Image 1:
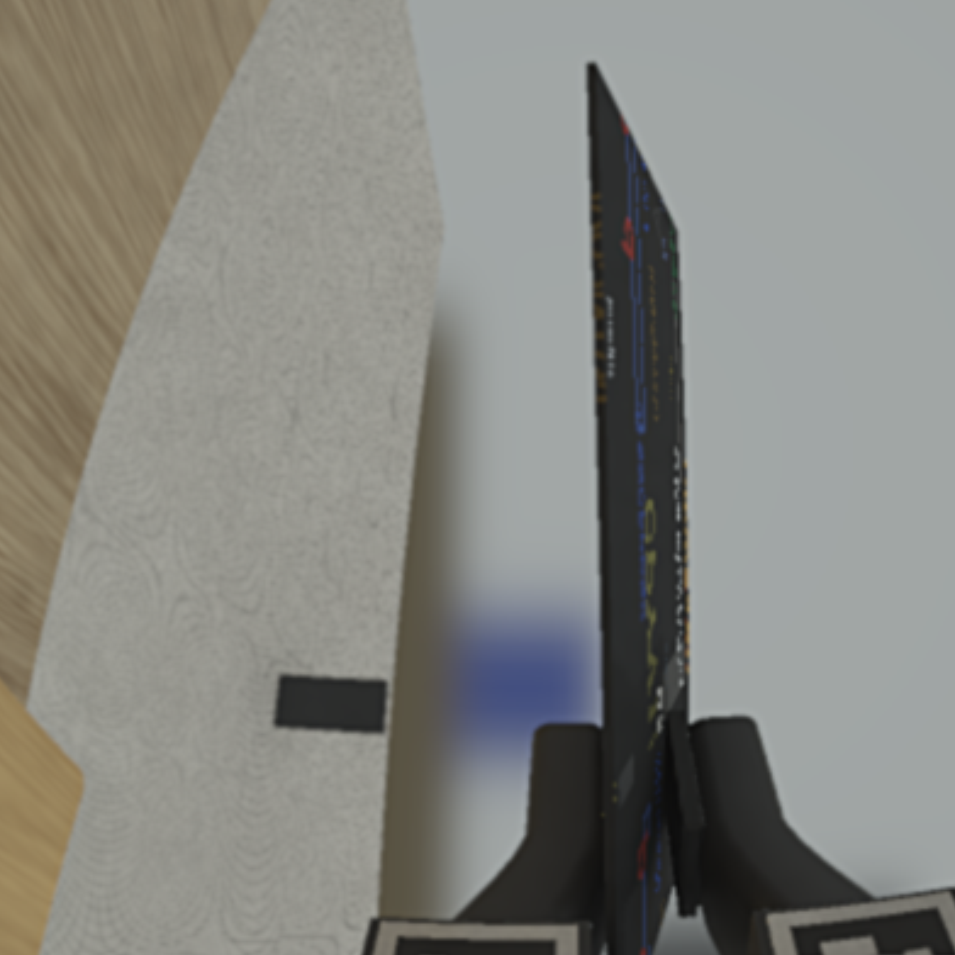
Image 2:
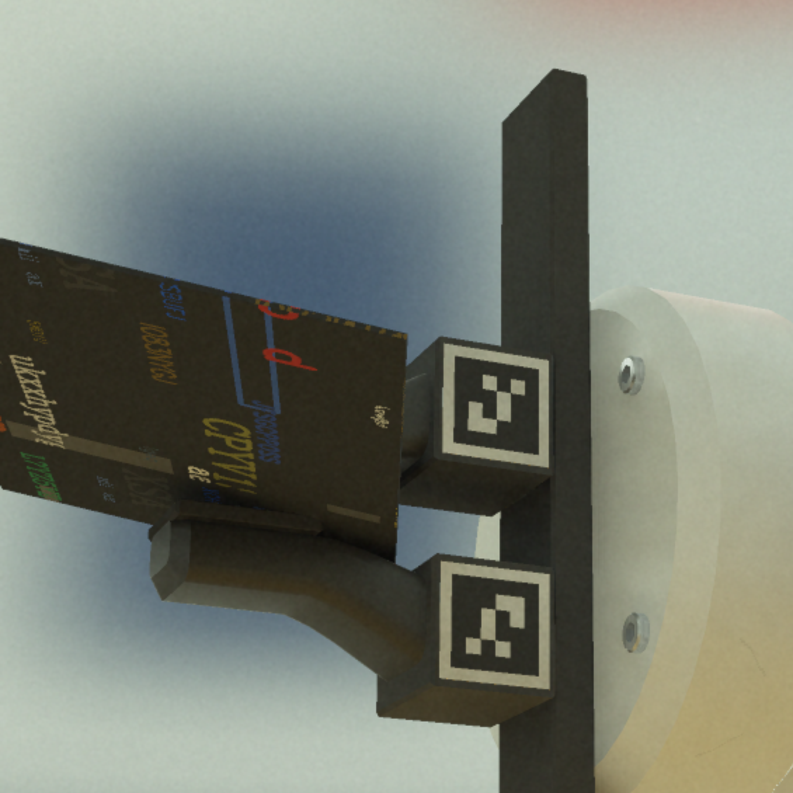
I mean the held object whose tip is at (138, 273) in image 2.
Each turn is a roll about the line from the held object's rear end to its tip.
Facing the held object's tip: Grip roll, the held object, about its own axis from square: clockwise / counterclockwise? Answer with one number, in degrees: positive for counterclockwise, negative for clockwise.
-13

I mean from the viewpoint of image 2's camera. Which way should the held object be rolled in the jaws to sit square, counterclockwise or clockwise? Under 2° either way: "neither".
counterclockwise

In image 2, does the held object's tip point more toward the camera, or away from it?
toward

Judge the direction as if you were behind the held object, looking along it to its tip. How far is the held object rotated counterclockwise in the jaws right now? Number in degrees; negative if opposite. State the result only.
13
